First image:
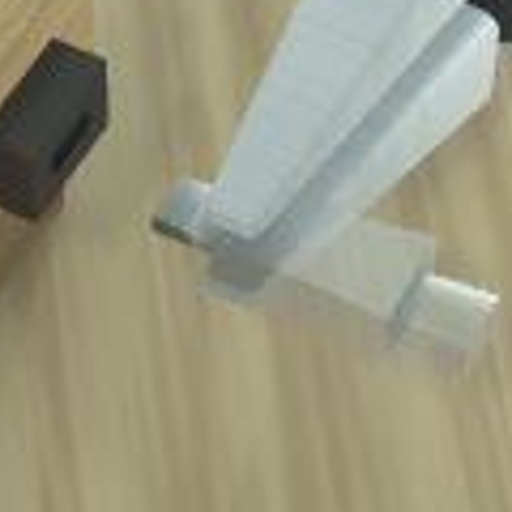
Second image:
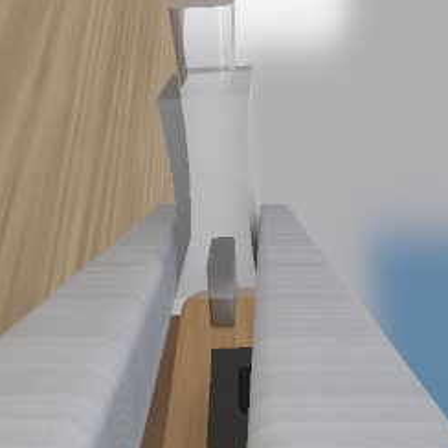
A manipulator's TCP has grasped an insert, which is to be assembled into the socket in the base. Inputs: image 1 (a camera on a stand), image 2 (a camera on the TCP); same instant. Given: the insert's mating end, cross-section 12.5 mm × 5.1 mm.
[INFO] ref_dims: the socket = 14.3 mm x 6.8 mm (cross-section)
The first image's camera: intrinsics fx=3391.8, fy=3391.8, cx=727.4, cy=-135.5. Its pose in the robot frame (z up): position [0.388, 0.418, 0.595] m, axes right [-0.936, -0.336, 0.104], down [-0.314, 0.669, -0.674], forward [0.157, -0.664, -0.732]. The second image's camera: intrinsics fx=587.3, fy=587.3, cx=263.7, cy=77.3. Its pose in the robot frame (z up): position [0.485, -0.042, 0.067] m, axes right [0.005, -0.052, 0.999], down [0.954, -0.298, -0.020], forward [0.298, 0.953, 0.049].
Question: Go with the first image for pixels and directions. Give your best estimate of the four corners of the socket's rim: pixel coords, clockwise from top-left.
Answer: (90, 104), (91, 126), (52, 178), (51, 157)
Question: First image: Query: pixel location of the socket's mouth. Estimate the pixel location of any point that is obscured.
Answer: (71, 141)
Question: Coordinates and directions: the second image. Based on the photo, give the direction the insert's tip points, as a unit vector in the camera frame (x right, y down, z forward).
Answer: [0.04, 0.96, 0.26]
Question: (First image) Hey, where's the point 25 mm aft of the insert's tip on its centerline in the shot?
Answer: (283, 251)
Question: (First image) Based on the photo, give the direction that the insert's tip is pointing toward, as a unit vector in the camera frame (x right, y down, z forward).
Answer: [-0.92, -0.36, 0.16]
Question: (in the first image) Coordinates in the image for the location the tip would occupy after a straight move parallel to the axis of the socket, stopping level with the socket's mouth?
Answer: (72, 161)
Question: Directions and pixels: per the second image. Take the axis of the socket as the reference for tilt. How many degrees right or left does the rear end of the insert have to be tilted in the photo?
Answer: 2° right.
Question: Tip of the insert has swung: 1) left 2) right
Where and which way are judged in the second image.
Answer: 2
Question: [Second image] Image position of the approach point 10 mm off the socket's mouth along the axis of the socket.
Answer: (253, 350)
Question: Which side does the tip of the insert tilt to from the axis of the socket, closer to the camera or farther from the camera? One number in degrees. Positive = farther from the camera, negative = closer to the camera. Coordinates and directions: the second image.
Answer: 1
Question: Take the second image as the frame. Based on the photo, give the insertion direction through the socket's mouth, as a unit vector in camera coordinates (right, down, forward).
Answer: [0.01, 0.97, 0.24]
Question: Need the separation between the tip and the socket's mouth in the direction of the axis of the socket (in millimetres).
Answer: 20.6
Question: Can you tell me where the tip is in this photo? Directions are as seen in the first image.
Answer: (166, 201)
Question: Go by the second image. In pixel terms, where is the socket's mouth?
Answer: (253, 388)
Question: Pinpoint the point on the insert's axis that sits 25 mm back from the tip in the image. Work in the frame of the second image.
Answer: (217, 204)
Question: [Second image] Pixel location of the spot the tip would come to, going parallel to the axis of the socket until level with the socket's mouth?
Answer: (227, 389)
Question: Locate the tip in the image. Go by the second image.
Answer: (224, 309)
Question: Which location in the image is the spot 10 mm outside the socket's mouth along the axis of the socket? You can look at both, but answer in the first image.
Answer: (117, 161)
